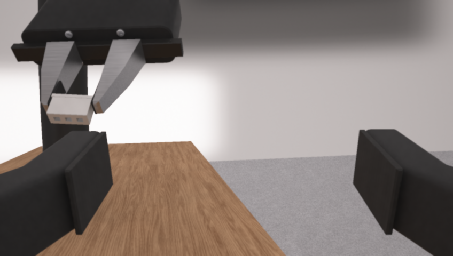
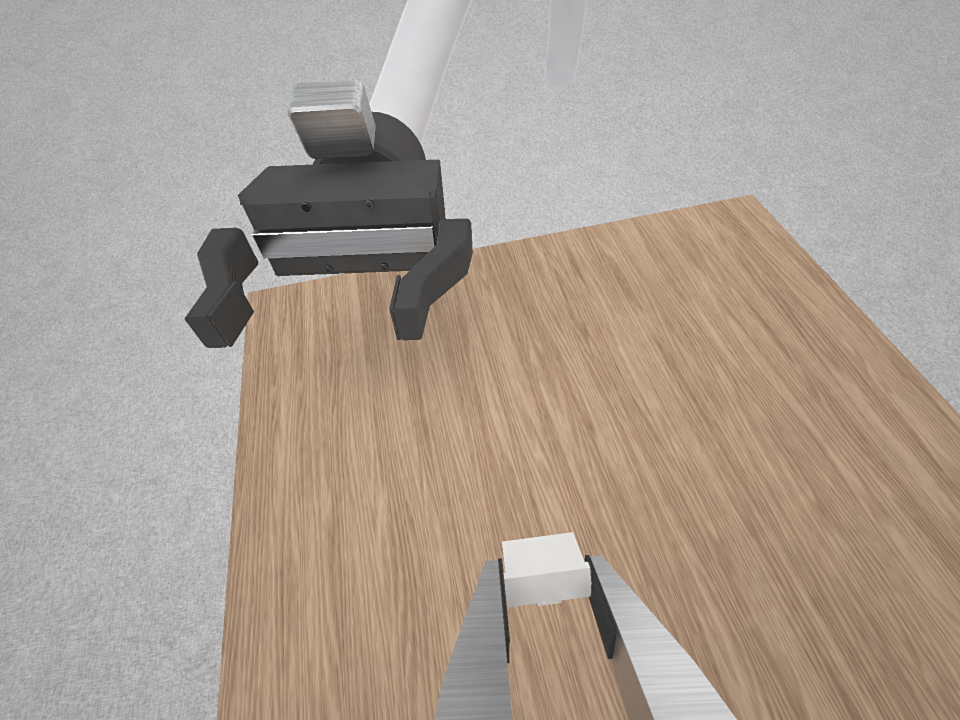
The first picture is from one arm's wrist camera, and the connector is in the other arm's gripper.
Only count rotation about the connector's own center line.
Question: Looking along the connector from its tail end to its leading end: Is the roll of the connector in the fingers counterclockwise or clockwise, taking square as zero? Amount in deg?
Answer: counterclockwise, 6°
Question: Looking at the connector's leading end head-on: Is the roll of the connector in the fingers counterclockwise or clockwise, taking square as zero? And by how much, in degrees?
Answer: clockwise, 6°
